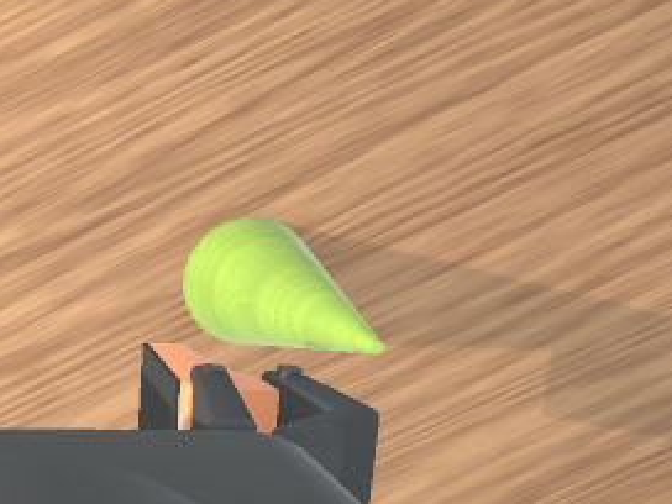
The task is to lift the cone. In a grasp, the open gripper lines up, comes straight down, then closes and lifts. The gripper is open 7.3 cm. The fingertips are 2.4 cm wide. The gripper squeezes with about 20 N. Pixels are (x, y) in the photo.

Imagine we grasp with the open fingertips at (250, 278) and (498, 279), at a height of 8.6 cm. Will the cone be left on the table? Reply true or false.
true
